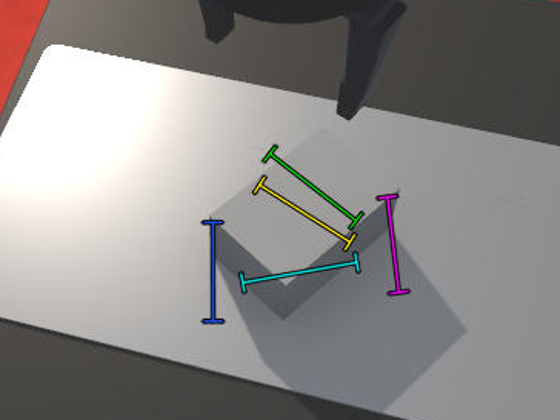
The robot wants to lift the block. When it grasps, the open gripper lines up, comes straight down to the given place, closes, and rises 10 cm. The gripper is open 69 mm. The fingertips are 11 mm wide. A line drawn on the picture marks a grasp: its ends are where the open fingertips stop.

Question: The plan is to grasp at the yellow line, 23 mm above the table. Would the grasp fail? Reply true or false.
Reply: true
